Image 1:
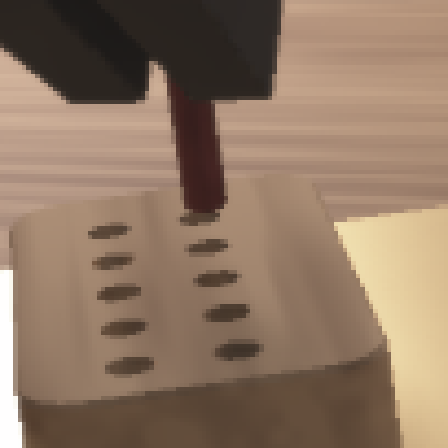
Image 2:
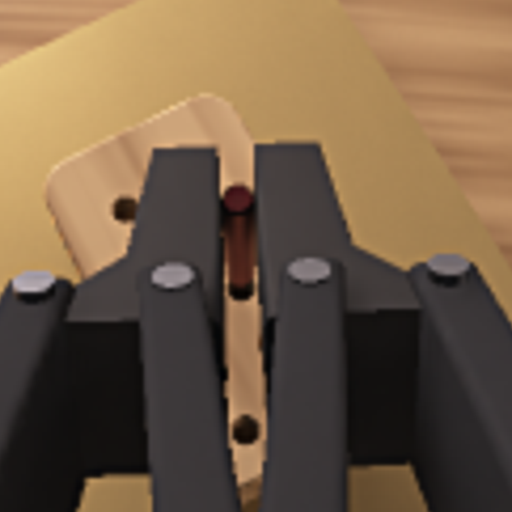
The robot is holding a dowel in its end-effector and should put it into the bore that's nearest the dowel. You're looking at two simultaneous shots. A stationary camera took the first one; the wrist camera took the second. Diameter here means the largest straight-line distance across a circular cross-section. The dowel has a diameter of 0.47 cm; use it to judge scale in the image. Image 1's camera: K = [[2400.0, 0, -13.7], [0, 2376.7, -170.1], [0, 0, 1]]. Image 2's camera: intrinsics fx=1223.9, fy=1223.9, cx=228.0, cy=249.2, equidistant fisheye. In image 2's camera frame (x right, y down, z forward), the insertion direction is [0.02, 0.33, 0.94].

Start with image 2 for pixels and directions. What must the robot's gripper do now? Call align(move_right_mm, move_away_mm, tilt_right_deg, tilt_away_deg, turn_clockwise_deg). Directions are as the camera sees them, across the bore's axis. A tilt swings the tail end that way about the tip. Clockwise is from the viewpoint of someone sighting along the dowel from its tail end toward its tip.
align(0.0, 0.0, 0, 0, 0)
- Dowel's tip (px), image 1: (206, 208)
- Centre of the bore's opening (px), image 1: (216, 278)
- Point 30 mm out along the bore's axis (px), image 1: (177, 7)
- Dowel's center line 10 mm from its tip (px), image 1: (193, 118)
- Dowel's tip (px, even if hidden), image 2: (240, 272)
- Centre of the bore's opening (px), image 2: (241, 287)
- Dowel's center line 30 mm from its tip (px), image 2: (237, 200)
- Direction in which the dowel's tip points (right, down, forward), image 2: [0.02, 0.33, 0.94]
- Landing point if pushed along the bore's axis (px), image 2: (241, 287)
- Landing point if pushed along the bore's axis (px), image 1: (217, 278)
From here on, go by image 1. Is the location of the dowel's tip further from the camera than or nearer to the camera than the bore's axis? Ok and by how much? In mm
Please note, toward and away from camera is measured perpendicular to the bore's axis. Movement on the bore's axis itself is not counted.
0 mm
